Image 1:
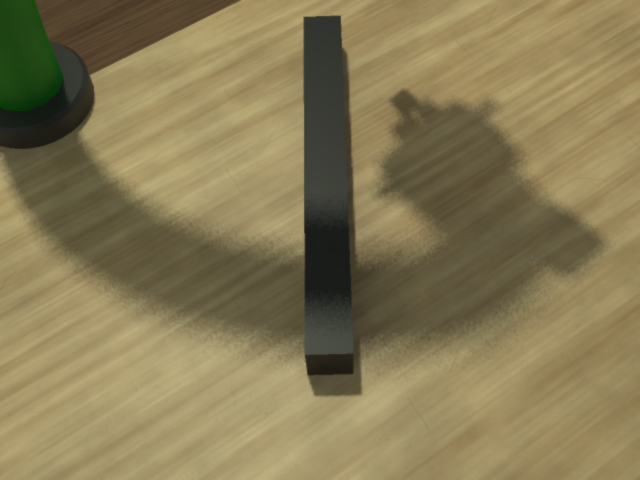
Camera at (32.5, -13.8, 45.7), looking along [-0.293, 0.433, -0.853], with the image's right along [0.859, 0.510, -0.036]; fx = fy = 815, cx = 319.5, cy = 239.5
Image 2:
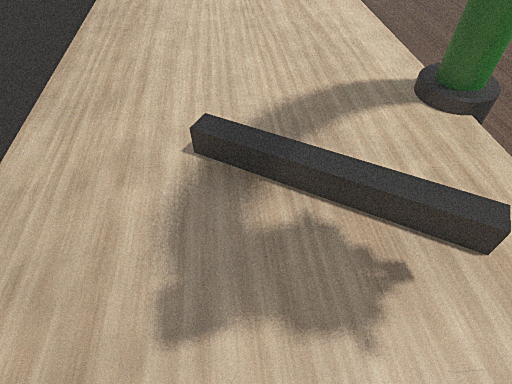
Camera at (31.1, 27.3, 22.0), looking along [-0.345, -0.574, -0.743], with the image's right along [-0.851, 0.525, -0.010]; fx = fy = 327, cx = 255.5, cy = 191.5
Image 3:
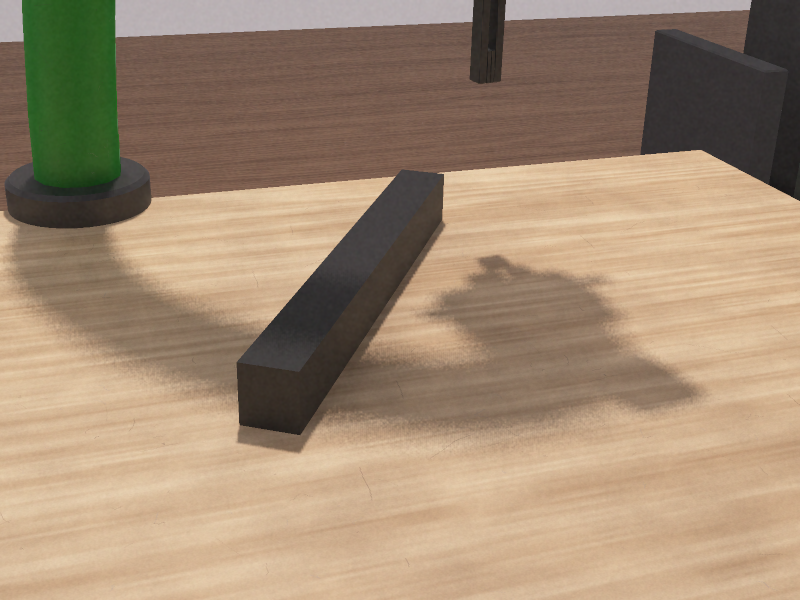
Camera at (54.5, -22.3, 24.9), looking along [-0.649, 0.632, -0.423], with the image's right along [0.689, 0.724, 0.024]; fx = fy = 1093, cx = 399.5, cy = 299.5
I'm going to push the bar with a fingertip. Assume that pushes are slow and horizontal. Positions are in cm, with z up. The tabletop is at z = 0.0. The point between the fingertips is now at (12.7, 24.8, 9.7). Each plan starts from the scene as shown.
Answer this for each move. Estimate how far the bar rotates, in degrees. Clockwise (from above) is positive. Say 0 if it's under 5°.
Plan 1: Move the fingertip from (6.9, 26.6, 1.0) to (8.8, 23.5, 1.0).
0
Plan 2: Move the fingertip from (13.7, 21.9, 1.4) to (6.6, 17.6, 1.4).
-26
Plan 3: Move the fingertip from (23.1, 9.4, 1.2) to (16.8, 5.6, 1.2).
18
